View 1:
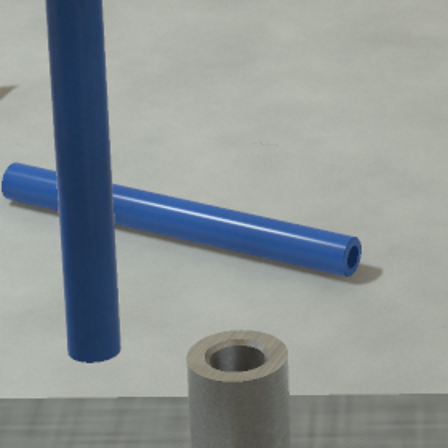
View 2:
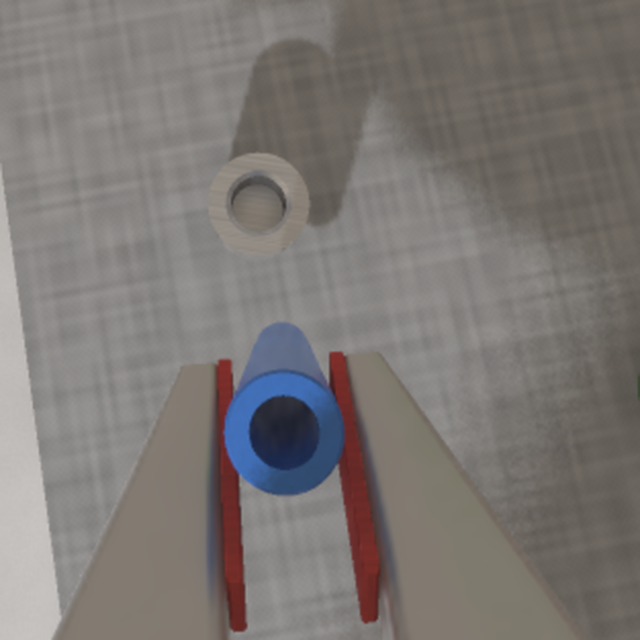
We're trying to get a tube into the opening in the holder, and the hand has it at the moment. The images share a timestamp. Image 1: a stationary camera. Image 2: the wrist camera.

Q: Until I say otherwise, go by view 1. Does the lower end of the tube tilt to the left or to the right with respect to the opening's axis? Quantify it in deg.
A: 0°
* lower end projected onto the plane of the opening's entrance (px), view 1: (94, 354)
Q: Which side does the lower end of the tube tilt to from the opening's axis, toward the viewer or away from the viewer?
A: toward
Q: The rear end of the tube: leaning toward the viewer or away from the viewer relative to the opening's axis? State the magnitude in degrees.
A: away, 2°
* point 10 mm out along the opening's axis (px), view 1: (235, 321)
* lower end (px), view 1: (94, 350)
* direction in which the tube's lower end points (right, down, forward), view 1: [-0.02, 0.94, 0.35]
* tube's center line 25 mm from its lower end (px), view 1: (89, 261)
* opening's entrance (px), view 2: (258, 203)
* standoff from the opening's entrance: 1.3 mm
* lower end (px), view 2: (282, 350)
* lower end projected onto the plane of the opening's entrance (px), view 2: (281, 349)
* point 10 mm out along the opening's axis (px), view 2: (259, 199)
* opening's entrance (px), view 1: (237, 355)
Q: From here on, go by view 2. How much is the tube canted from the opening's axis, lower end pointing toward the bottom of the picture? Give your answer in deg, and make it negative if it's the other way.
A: 0
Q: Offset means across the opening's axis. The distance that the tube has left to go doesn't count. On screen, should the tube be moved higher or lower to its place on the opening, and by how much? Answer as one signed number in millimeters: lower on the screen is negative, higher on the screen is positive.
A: +35.9 mm
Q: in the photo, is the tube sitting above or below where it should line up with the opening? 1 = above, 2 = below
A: 2
